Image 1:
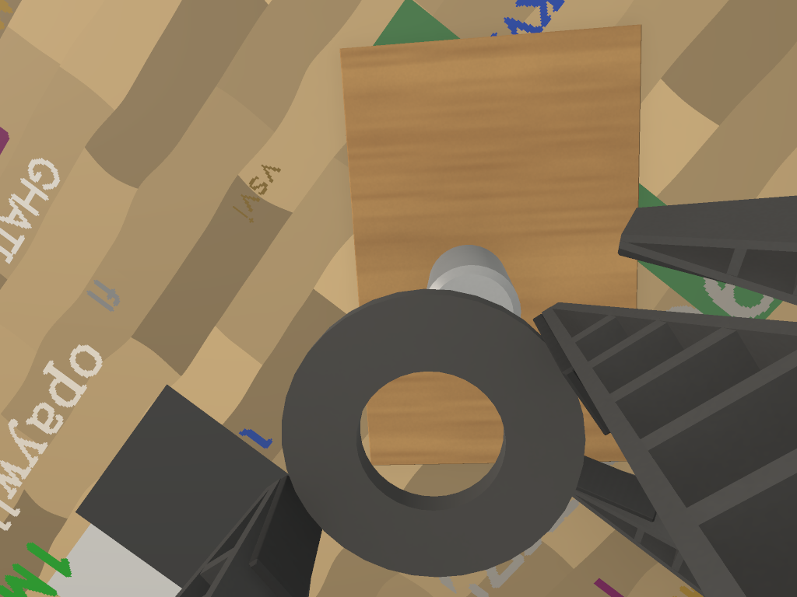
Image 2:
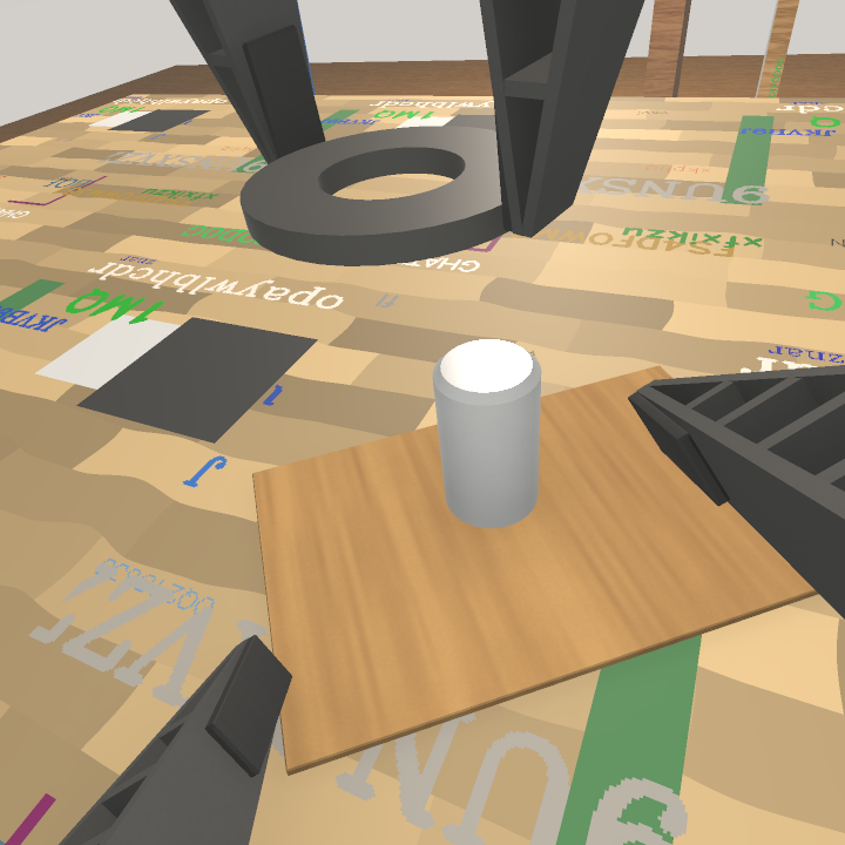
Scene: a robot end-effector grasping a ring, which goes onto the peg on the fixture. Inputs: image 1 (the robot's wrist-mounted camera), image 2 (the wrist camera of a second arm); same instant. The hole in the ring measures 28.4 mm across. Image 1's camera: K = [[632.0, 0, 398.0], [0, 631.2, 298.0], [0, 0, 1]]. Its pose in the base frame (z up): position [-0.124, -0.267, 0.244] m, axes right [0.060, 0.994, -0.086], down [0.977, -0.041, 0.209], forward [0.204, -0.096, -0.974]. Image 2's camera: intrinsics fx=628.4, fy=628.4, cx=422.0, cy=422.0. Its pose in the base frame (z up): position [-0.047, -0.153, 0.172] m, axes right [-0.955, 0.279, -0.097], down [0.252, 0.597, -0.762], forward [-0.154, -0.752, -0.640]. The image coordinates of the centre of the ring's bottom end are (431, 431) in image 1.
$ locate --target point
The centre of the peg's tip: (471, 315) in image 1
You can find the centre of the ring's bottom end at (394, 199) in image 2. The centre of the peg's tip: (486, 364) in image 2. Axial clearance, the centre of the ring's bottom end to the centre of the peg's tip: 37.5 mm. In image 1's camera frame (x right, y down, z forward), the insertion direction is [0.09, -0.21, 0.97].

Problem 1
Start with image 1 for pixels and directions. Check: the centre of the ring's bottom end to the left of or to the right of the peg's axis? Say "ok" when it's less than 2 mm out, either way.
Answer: Left
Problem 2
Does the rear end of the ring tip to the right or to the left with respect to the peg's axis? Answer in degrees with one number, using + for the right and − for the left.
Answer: 0
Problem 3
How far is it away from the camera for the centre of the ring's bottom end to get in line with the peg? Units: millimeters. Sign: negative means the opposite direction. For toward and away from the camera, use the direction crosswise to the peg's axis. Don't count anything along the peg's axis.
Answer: -14.6
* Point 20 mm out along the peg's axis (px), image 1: (474, 336)
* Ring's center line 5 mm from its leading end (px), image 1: (430, 441)
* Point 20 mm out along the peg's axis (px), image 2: (482, 284)
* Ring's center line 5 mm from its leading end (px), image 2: (391, 173)
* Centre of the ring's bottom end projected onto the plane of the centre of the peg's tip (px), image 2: (414, 357)
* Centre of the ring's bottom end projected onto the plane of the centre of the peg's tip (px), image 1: (436, 370)
